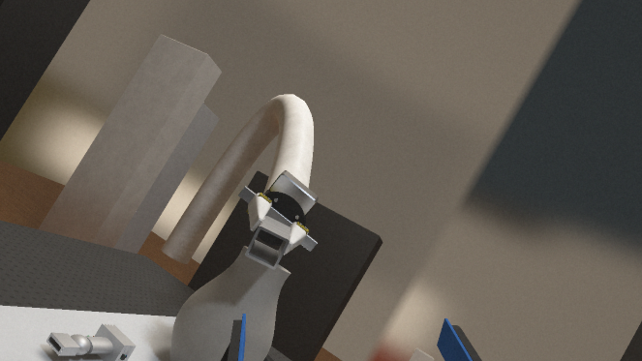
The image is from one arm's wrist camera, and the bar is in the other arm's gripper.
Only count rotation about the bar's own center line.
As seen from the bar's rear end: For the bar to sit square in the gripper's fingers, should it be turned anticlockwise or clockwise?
anticlockwise
